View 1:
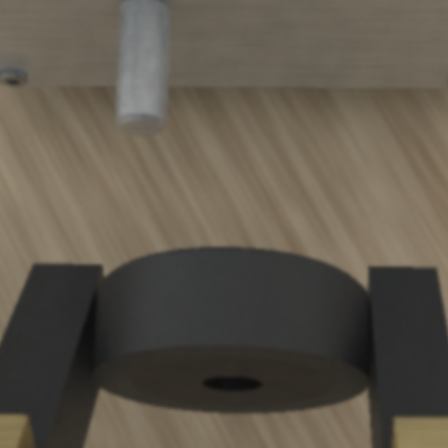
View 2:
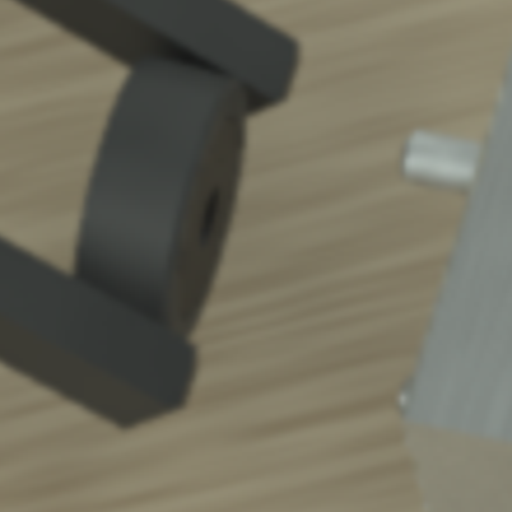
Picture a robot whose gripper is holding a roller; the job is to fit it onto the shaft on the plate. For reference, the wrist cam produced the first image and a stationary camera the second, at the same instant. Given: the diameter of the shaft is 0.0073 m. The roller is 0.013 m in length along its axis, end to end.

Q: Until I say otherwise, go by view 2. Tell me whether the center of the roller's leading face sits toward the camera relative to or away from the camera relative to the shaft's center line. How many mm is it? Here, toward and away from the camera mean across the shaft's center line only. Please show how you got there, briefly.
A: View 2: leading end at [208, 217], shaft at [407, 155]
View 1: leading end at [235, 294], shaft at [140, 128]
Let g be the gap along the axis, d the offset away from view 2's camera, and s the offset downward in view 2
s ≈ 13.2 mm
In view 2 it looks 24.1 mm out along the axis: 0.97 g - 0.23 d = 24.1
In view 1 it looks 21.9 mm out along the axis: 0.93 g + 0.36 d + 0.11 s = 21.9
Solving: g = 23.8 mm, d = -4.6 mm
Answer: 4.6 mm toward
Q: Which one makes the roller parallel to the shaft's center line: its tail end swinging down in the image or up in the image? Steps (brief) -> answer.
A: Leading end at [208, 217]
10 mm back along its center line: [136, 198]
If it were straight, that would be at [136, 203]
The difference has a component of 4.1 px up in the image
At about 7.57 px/mm, that's 4.1 / 7.57 = 0.5 mm
Its tail end leans asin(0.5 / 10) = 3° that way, so its leading end points down in the image
Answer: down
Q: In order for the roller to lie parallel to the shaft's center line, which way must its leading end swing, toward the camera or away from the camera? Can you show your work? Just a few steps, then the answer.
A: Leading end at [208, 217]
10 mm back along its center line: [136, 198]
If it were straight, that would be at [136, 203]
The difference has a component of 2.0 px toward the camera
At about 2.16 px/mm, that's 2.0 / 2.16 = 0.9 mm
Its tail end leans asin(0.9 / 10) = 5° that way, so its leading end points away from the camera
Answer: toward
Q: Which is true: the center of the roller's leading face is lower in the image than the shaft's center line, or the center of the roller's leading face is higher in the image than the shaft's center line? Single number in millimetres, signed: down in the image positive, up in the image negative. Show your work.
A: Leading end at [208, 217], shaft at [407, 155]
Gap along the axis ≈ 23.8 mm
Pushed straight on, it lands at [381, 252]
Its miss has a component of 99.9 px down in the image
Scale that way ≈ 7.6 px/mm
Offset = 99.9 / 7.6 = 13.1 mm
Answer: 13.1
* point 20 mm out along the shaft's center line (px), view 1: [135, 264]
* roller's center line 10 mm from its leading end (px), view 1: [232, 363]
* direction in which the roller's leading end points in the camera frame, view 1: [0.00, -0.95, 0.31]
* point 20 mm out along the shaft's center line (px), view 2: [262, 126]
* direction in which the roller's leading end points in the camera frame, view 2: [0.97, 0.25, -0.01]
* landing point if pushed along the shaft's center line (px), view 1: [237, 134]
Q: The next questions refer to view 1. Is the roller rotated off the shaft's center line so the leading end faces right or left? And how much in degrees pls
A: 1° right
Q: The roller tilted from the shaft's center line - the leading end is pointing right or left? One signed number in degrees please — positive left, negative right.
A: -1
